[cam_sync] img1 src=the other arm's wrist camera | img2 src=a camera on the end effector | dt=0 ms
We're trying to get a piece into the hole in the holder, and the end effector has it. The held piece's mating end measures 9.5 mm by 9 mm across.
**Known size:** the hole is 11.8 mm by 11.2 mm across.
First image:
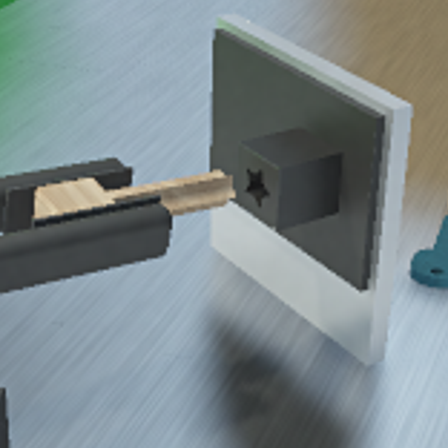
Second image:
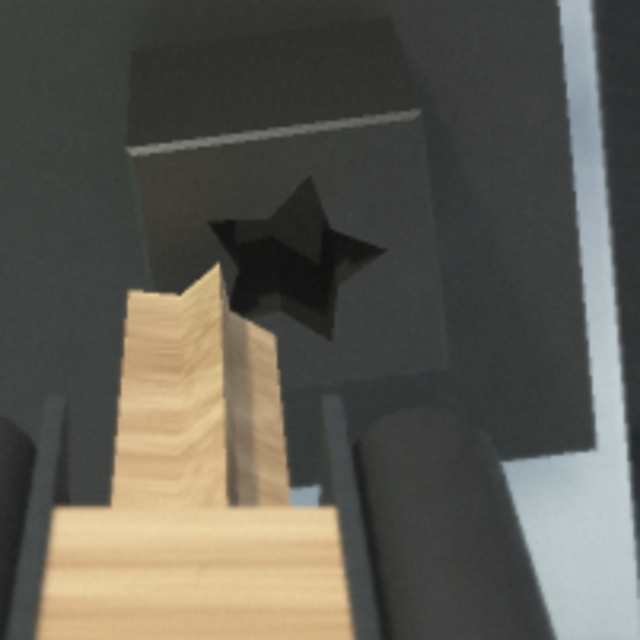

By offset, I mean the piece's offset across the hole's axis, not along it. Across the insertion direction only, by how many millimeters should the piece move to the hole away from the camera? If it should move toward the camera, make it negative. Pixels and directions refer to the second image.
-2.1 mm

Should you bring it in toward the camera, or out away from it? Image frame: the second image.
In toward the camera

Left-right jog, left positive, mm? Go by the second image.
-6.5 mm

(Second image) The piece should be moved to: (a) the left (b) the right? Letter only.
b

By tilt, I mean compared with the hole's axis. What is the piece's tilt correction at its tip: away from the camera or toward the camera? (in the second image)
The tip needs 3° toward the camera.

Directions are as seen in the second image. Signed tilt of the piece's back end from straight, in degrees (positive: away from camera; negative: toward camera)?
-3°

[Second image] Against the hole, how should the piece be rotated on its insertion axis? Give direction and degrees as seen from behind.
Anticlockwise 8°

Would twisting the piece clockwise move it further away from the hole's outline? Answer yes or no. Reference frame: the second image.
Yes
